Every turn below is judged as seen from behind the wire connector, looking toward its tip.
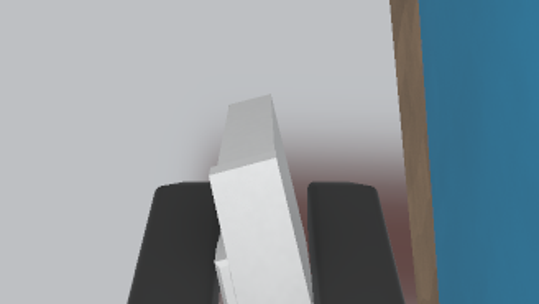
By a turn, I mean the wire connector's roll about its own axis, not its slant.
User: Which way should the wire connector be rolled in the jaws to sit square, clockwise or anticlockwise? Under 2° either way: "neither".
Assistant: clockwise
